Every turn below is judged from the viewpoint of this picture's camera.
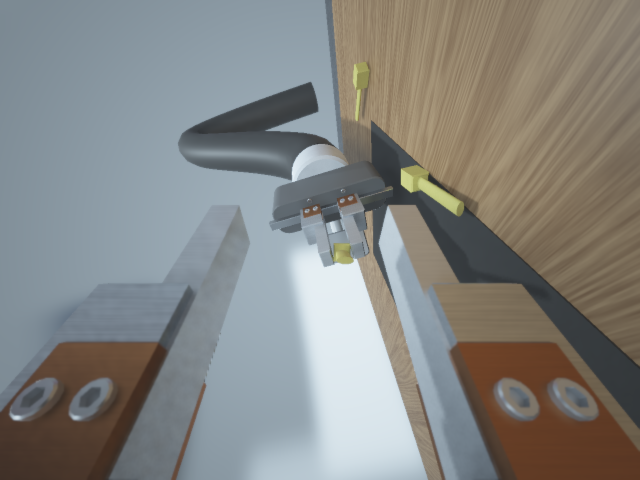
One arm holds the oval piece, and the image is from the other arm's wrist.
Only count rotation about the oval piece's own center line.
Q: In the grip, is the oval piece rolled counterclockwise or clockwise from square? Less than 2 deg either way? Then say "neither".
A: Clockwise
